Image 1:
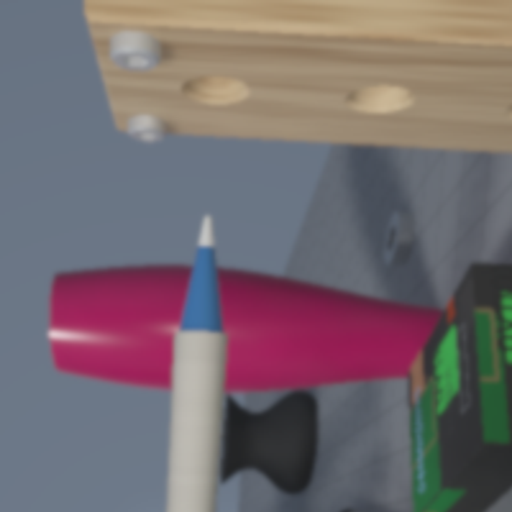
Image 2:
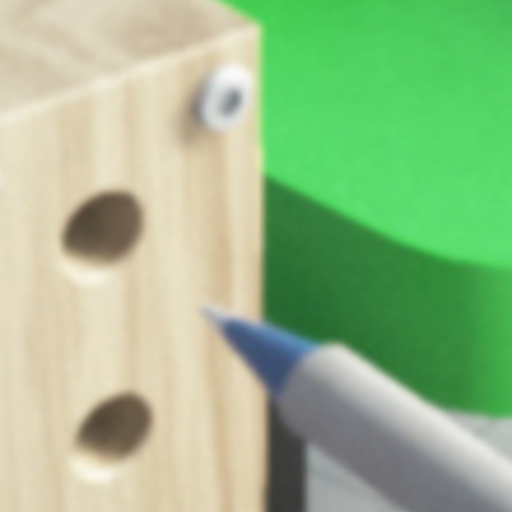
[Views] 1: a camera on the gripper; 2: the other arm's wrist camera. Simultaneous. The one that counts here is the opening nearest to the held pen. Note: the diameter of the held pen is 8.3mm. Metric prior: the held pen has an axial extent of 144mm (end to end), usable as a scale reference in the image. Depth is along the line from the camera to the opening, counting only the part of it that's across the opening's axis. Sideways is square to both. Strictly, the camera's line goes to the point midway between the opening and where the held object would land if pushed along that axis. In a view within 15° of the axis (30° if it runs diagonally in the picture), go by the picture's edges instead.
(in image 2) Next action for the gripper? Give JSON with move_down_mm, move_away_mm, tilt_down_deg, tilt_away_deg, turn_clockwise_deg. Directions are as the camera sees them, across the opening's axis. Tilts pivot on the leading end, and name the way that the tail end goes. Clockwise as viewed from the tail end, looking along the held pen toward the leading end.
{"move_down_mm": -0.1, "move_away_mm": 0.1, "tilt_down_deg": 0, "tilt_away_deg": 0, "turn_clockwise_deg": 0}

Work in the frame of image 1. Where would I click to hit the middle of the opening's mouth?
[215, 90]

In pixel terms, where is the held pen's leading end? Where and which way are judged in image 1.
[207, 217]

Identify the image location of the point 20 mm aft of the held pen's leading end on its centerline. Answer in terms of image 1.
[199, 359]

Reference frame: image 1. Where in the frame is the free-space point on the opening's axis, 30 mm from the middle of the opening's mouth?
[202, 318]

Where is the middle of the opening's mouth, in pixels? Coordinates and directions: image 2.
[102, 235]

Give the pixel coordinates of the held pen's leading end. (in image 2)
[203, 308]

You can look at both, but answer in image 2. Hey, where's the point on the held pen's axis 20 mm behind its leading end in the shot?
[345, 409]

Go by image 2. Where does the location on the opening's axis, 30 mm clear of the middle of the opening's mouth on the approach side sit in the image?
[301, 378]

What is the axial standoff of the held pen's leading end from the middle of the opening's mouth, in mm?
16.0

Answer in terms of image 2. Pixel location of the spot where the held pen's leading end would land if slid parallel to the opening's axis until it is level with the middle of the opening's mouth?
[101, 235]

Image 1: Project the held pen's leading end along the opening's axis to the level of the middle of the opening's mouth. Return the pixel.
[215, 91]

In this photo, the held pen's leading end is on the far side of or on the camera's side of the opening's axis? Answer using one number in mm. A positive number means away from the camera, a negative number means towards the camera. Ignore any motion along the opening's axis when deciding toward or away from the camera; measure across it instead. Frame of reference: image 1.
0.1
